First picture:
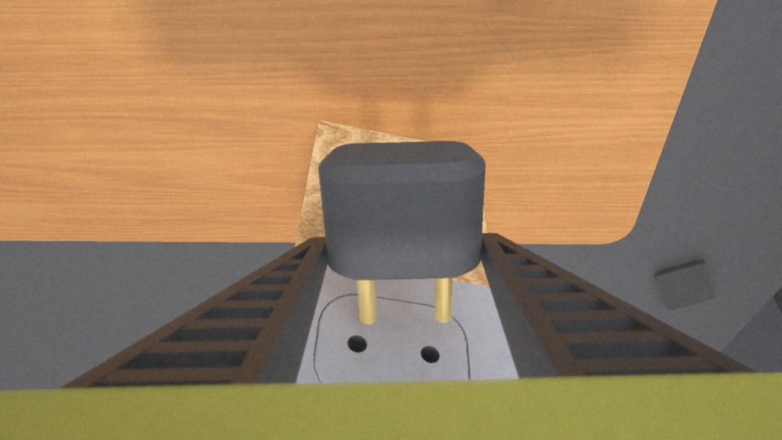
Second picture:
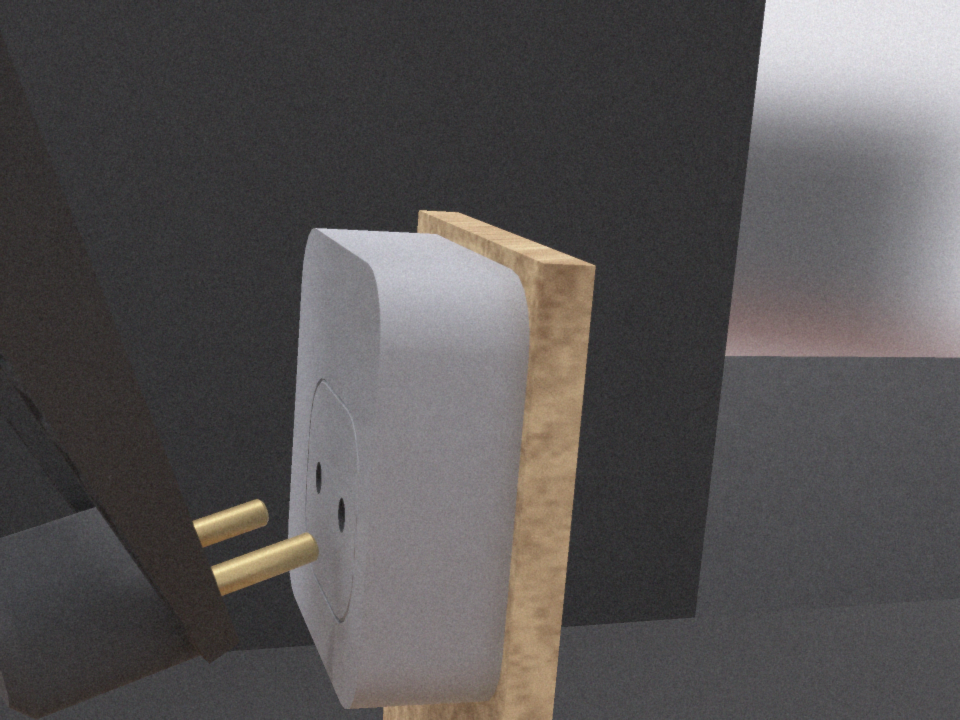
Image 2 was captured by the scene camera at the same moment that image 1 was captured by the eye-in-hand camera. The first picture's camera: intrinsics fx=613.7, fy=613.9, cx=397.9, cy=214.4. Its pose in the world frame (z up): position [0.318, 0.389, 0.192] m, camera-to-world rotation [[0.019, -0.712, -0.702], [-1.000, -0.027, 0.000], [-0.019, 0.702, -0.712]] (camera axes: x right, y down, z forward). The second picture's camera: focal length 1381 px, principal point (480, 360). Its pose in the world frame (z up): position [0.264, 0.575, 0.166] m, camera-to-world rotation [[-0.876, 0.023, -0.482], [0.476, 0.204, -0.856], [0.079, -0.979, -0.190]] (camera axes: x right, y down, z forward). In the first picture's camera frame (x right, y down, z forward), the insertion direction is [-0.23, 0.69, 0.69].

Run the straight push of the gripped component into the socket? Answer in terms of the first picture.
No. Tilt the gripped component's back end 18° to the right and 9° nearer to the camera, pivoting on its tip. Move the gripped component 5.7 mm nearer to the camera. Then guide it straight in.
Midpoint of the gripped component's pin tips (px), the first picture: (405, 319)
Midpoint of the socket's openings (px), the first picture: (394, 349)
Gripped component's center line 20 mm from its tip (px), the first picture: (404, 254)
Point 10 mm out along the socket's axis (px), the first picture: (403, 327)
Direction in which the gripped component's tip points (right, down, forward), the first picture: [0.03, 0.86, 0.51]
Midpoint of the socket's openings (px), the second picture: (329, 495)
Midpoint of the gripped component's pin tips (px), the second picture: (288, 527)
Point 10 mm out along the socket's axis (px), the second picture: (263, 496)
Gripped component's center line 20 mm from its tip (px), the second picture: (163, 572)
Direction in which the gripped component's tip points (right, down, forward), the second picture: [0.85, -0.27, 0.46]
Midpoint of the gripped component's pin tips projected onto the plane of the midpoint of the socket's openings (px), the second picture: (325, 527)
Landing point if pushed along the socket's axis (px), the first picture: (400, 332)
